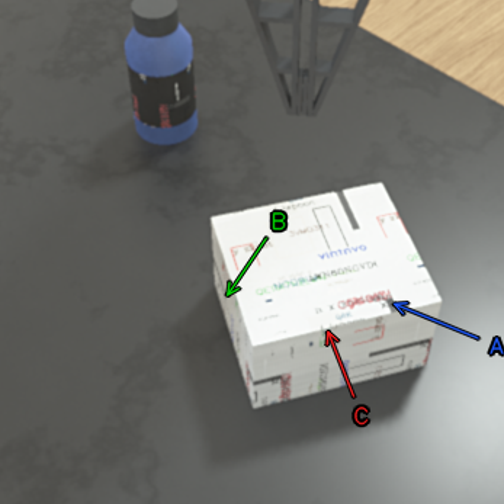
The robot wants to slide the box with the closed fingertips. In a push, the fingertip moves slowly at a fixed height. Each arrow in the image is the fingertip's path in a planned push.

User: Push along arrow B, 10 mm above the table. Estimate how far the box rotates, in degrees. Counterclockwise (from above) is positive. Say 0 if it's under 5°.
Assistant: 25
